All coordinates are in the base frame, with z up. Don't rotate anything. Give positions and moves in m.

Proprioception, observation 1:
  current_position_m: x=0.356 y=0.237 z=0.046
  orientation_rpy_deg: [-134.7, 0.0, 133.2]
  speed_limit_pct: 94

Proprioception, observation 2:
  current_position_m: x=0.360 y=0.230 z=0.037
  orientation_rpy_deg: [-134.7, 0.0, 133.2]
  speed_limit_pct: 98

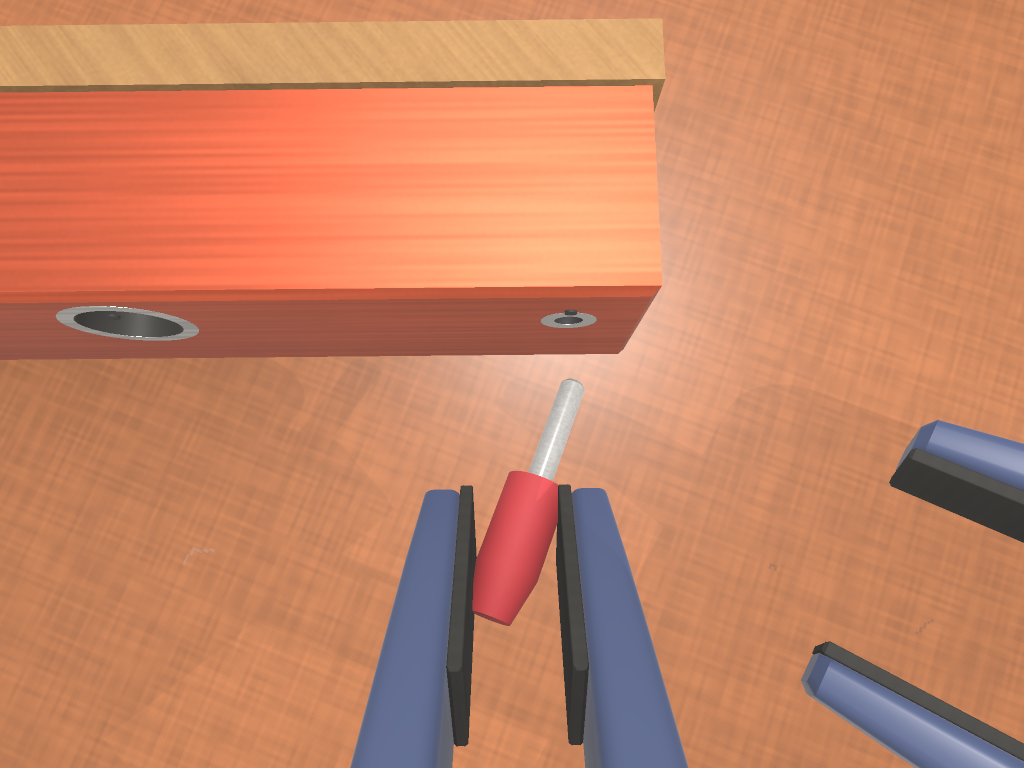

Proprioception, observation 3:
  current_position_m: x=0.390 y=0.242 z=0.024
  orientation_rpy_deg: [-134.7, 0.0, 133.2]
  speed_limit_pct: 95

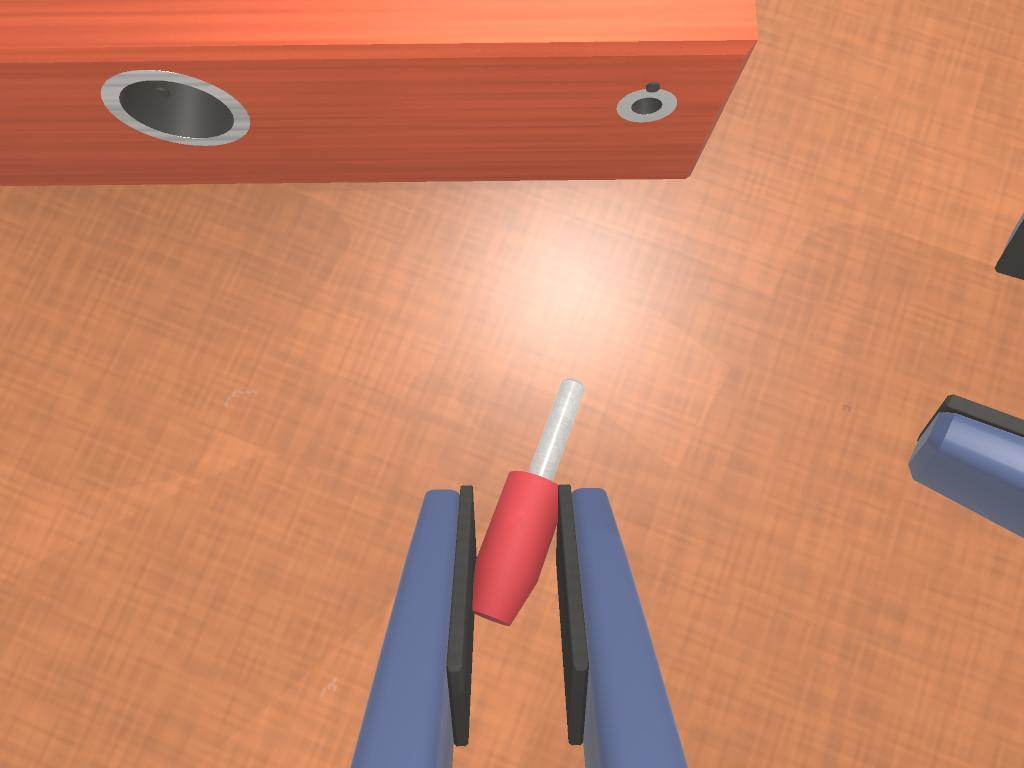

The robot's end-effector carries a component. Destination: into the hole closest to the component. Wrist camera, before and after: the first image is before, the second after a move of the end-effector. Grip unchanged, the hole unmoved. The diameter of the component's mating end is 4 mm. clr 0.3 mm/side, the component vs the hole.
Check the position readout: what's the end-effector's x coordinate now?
0.390 m
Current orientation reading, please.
[-134.7, 0.0, 133.2]
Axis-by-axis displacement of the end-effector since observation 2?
x=0.030 y=0.012 z=-0.013
